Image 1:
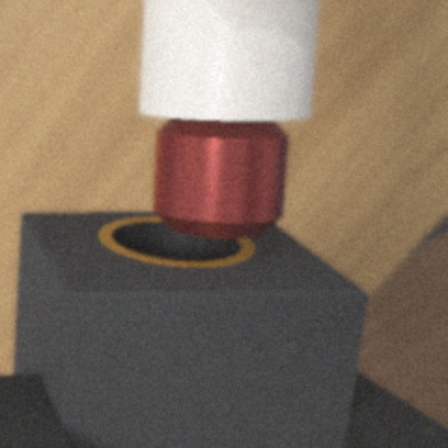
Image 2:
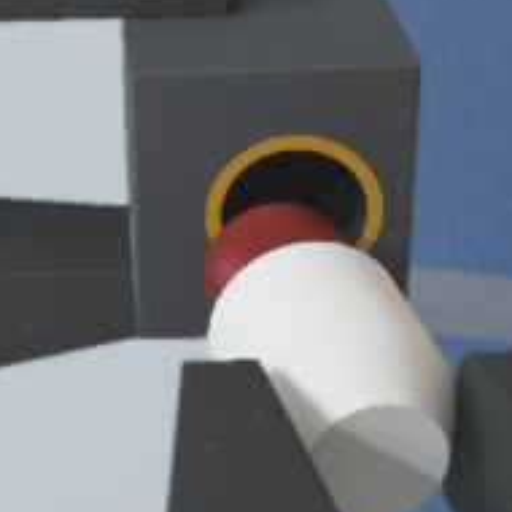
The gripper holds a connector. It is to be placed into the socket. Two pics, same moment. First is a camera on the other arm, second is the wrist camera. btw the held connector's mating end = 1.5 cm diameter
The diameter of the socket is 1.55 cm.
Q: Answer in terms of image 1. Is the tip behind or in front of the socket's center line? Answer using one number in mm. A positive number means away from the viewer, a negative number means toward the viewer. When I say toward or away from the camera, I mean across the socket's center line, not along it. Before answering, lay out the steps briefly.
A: Image 1: tip at (215, 230), socket at (175, 240)
Image 2: tip at (268, 255), socket at (293, 214)
Let g be the gap along the axis, d the offset away from image 1's camera, and s the offset to the right in image 1
s ≈ 4.5 mm
In image 1 it looks 1.7 mm out along the axis: 0.95 g + 0.32 d - 0.01 s = 1.7
In image 2 it looks -3.7 mm across the axis (right is positive): 0.81 d - 0.58 s = -3.7
Solving: g = 2.3 mm, d = -1.3 mm
Answer: -1.3
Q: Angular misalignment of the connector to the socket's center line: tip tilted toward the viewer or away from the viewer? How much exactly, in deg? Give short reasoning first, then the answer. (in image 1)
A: If it were straight, the connector would be seen about 72° from end-on
It's seen about 80° from end-on
Its back end leans 80 - 72 = 8° away from the viewer, so its tip points toward the viewer
Answer: toward, 8°
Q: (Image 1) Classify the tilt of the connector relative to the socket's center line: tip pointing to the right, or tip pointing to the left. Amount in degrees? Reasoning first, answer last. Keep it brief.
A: Tip at (215, 230)
20 mm back along its center line: (225, 62)
If it were straight, that would be at (233, 65)
The difference has a component of 7.9 px to the left
At about 9.15 px/mm, that's 7.9 / 9.15 = 0.9 mm
Its back end leans asin(0.9 / 20) = 3° that way, so its tip points to the right
Answer: right, 3°
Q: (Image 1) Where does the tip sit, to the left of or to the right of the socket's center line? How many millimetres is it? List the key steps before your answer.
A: Tip at (215, 230), socket at (175, 240)
Gap along the axis ≈ 2.3 mm
Pushed straight in, it lands at (213, 248)
Its miss has a component of 38.4 px to the right
Scale that way ≈ 8.61 px/mm
Offset = 38.4 / 8.61 = 4.5 mm
Answer: right, 4.5 mm
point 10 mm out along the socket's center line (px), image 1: (183, 162)
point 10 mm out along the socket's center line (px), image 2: (306, 261)
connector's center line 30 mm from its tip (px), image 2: (356, 425)
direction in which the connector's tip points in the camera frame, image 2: [-0.06, -0.40, 0.91]
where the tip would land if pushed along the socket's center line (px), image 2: (266, 245)
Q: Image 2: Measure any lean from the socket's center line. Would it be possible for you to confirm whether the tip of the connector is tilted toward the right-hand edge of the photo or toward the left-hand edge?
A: It is tilted toward the left-hand edge.
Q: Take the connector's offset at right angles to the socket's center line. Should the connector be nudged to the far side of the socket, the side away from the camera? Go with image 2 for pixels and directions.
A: No
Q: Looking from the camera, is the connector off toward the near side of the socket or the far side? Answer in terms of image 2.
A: Far side
